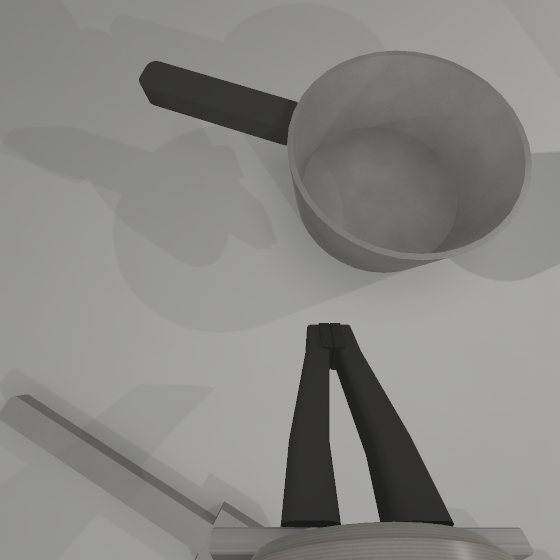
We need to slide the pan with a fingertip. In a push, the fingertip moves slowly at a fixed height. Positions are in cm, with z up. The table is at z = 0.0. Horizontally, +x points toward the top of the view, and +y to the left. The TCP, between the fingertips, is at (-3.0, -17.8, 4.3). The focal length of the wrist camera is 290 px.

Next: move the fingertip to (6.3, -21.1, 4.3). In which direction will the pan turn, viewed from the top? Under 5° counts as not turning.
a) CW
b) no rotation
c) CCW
b
